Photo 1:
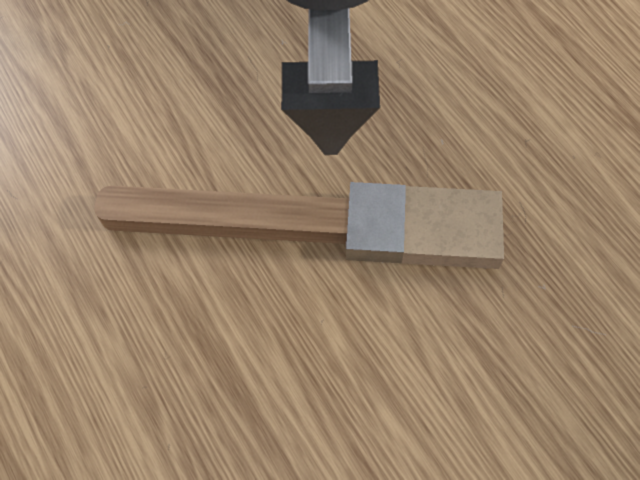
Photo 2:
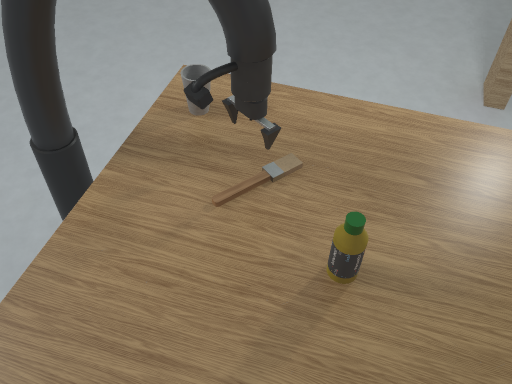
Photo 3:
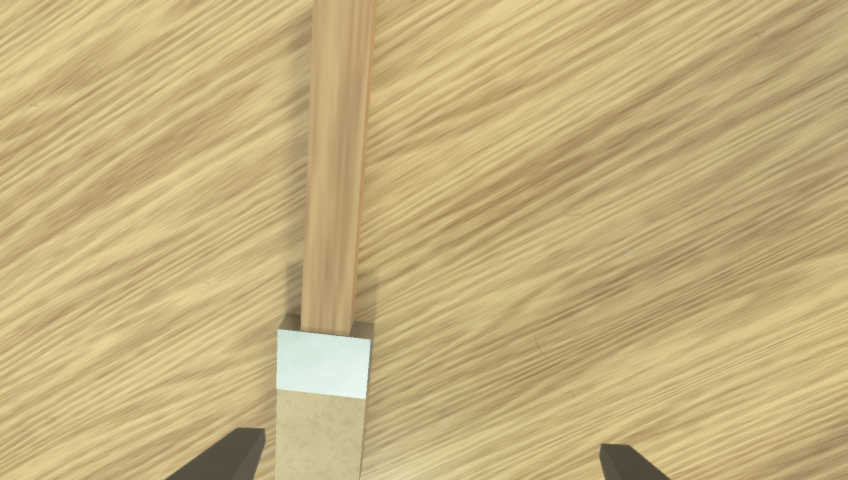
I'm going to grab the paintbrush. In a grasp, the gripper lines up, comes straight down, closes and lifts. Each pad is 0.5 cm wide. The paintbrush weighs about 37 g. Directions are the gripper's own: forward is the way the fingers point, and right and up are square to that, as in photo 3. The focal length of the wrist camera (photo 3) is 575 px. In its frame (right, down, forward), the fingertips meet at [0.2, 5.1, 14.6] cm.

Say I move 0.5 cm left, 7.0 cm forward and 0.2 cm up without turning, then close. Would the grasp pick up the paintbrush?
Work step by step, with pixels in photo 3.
Open fingertips: [308, 303] and [539, 312]
Their height above the table: 0.9 cm
Way in: a finger hits the paintbrush at [307, 311].
Answer: No.

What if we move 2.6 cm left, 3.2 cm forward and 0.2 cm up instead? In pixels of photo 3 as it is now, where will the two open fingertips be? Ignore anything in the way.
[212, 358] and [489, 369]

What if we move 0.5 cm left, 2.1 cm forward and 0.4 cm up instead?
[269, 374] and [567, 387]

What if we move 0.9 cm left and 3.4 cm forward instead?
[270, 360] and [544, 372]

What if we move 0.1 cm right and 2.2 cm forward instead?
[289, 386] and [582, 398]
